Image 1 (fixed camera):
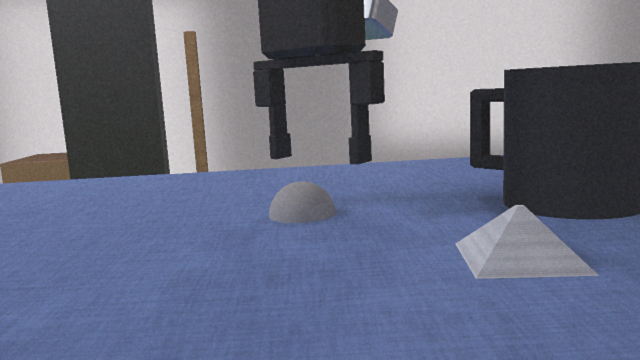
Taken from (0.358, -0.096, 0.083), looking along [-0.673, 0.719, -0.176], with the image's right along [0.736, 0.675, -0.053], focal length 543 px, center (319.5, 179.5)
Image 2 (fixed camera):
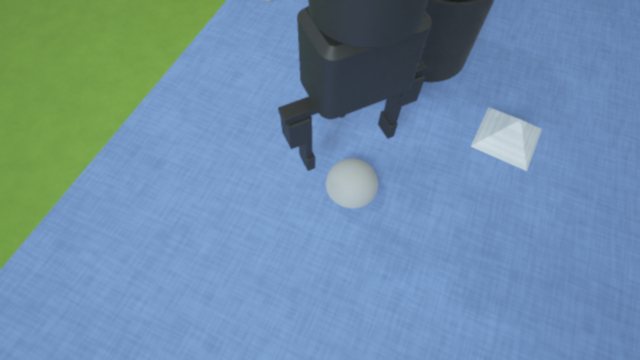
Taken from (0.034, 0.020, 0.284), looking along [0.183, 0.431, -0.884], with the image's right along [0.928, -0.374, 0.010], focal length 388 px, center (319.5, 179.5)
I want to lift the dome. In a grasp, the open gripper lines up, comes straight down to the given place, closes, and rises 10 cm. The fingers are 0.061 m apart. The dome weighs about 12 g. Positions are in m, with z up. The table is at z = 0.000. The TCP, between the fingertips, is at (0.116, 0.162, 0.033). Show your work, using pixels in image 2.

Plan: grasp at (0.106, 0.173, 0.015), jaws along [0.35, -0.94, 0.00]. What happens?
Open fingertips: (303, 129) and (355, 176)
Their height above the table: 0.015 m
Way in: a finger hits the dome at (355, 173).
Answer: A finger hits the dome on the way in.
